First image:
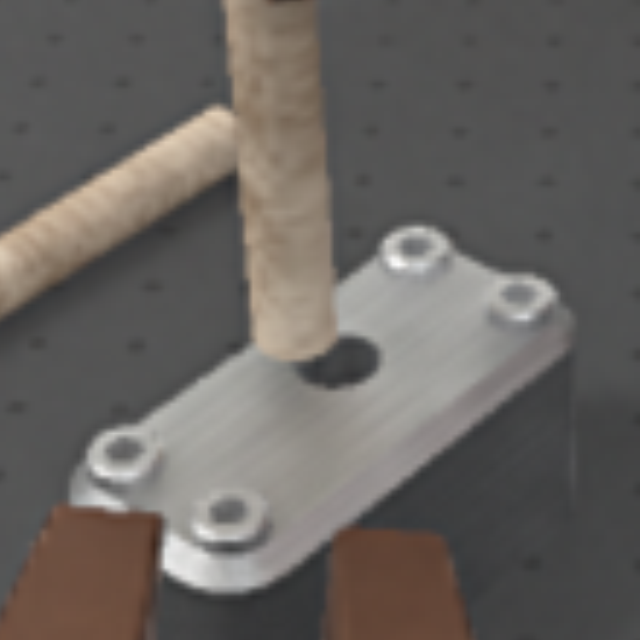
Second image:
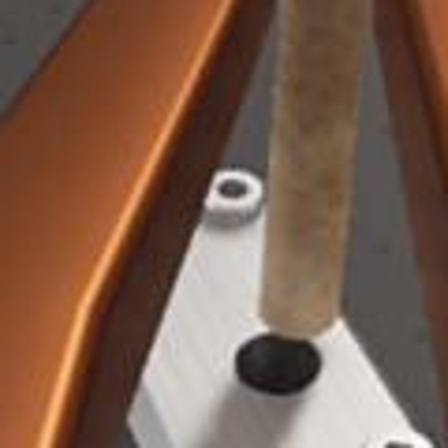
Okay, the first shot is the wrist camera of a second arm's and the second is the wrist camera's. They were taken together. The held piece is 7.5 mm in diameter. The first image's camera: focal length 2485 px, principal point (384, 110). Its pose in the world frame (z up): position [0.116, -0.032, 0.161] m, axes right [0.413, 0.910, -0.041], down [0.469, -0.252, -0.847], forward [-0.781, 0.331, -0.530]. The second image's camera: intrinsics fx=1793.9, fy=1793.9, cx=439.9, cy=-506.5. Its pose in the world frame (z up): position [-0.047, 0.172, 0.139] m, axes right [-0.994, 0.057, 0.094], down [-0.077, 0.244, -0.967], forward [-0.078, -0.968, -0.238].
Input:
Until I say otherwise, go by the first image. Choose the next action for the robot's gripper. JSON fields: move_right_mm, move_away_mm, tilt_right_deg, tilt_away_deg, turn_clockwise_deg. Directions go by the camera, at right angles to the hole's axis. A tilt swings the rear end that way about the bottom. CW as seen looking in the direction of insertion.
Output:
{"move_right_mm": 3.6, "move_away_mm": -0.3, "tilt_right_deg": 0, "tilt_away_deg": 0, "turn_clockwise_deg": 0}
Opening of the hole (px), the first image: (336, 360)
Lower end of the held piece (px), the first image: (295, 334)
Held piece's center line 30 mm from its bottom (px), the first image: (273, 48)
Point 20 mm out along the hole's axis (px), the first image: (325, 176)
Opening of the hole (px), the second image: (277, 362)
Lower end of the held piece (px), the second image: (298, 310)
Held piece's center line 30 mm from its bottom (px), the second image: (323, 18)
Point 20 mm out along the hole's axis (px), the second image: (294, 169)
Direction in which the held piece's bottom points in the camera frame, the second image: [-0.09, 0.97, 0.24]
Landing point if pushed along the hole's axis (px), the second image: (295, 338)
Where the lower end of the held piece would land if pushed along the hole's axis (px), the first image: (297, 361)
